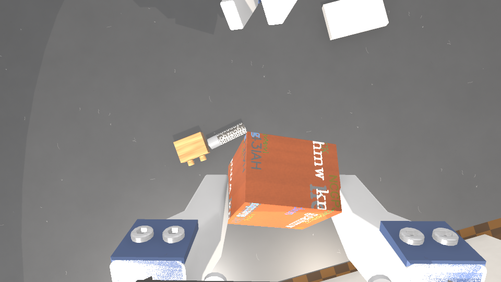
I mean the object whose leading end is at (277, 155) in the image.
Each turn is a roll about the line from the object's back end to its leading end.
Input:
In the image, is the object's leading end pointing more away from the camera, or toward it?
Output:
Away
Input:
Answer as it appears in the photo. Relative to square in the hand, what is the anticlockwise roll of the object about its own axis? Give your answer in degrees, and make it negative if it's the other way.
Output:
-17
